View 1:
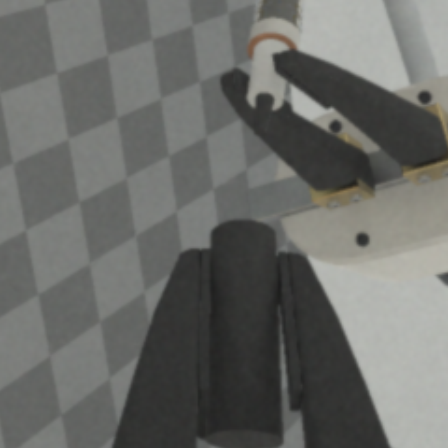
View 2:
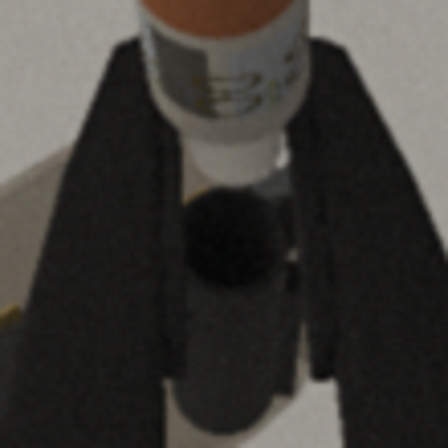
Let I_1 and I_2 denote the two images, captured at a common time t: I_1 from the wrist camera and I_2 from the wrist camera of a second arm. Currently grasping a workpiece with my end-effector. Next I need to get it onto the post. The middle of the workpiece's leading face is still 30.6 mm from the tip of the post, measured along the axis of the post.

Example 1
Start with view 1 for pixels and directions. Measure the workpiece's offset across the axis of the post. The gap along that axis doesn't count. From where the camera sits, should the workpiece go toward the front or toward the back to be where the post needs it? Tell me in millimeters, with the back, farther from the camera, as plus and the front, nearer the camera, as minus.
+4 mm
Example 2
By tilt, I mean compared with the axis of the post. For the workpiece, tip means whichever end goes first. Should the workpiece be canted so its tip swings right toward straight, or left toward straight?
Right
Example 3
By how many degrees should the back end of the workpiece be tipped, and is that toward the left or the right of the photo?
8.6°, toward the left.
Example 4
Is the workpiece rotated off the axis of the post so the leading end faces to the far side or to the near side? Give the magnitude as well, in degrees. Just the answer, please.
6.2° to the near side
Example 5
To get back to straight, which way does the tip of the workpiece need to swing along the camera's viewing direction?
Away from the camera
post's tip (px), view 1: (259,132)
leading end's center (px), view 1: (243,234)
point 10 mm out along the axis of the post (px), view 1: (254,166)
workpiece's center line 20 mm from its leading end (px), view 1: (243,333)
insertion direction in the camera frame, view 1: [0.19, -0.68, 0.71]
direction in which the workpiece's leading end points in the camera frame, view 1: [0.04, -0.77, 0.64]
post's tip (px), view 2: (239,176)
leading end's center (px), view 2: (229,240)
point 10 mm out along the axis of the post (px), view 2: (243,209)
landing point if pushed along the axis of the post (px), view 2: (217,146)
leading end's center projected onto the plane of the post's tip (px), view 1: (261,122)
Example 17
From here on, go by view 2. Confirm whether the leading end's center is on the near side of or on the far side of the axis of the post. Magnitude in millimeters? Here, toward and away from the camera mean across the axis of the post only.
3 mm to the far side
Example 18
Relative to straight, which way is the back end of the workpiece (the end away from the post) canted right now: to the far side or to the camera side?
Camera side
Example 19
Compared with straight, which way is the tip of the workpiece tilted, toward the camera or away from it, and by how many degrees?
Away from the camera, 9.7°
